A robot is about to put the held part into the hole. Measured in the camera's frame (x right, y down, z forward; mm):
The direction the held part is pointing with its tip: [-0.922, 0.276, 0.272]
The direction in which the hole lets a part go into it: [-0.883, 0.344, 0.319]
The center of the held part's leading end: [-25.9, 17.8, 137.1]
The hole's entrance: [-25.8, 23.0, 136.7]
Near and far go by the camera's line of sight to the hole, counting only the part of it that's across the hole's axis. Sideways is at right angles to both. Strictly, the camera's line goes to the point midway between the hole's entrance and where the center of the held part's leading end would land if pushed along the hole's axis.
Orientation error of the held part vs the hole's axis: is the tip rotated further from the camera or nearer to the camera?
nearer
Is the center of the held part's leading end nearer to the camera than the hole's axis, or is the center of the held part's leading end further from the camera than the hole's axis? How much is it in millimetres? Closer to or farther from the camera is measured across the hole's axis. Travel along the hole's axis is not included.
further, 0.6 mm
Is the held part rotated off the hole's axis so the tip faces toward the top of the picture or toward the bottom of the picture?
up
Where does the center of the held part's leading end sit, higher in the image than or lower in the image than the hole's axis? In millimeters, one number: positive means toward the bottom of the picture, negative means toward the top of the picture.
-4.9
